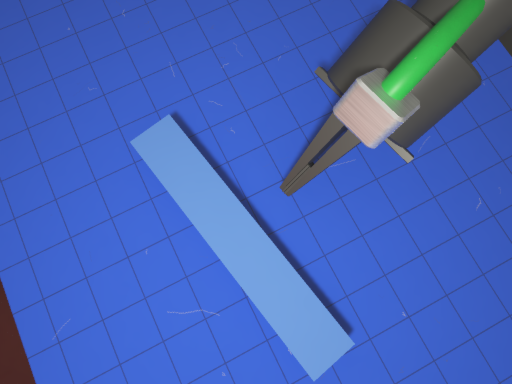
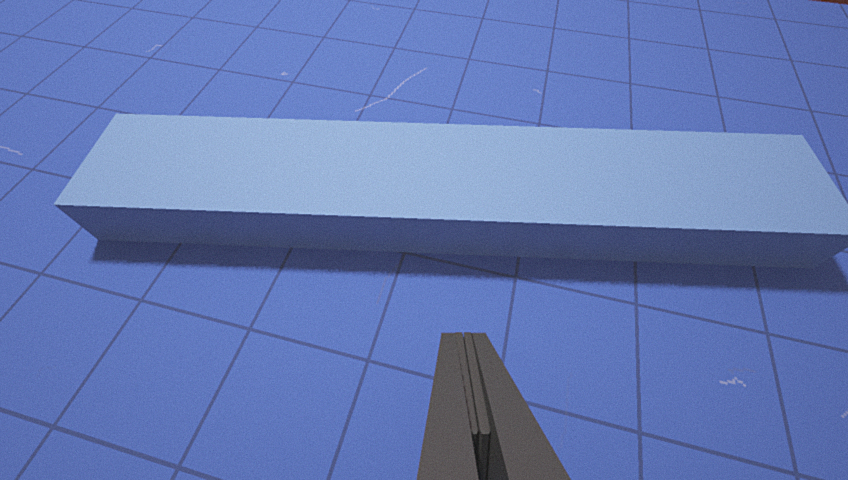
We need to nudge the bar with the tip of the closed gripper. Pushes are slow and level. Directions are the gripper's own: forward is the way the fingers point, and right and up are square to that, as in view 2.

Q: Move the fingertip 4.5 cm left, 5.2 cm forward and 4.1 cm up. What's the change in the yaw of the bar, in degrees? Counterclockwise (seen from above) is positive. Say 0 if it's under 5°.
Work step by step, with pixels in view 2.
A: The push goes from (462, 353) to (326, 169).
In view 2, it goes mostly up.
The center of mass is at (448, 187). Projected to the push's height, it's at (449, 183).
The push's line passes left of the center of mass.
Pushing up, left of the center of mass, turns it clockwise.
Answer: -13
